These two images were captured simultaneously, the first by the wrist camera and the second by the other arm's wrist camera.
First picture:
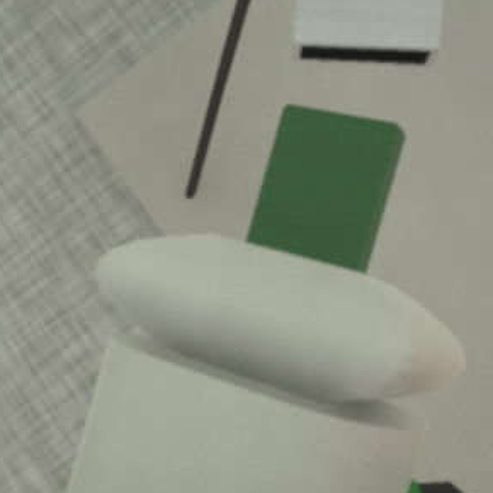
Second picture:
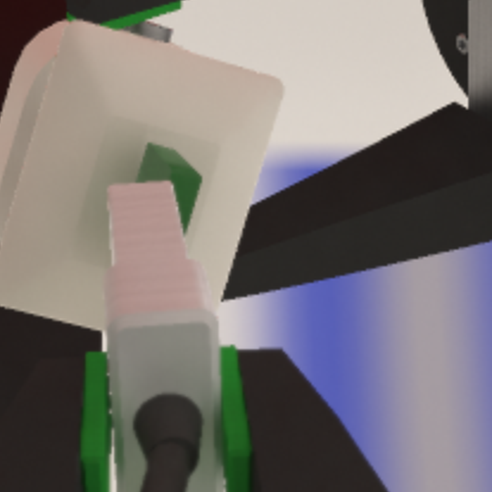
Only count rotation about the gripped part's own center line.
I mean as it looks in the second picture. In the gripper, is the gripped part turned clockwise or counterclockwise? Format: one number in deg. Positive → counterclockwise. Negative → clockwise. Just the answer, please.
-27
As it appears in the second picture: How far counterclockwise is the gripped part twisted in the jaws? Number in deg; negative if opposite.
-27
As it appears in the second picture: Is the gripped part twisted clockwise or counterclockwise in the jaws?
Clockwise
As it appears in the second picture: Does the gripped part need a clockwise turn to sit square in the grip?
No
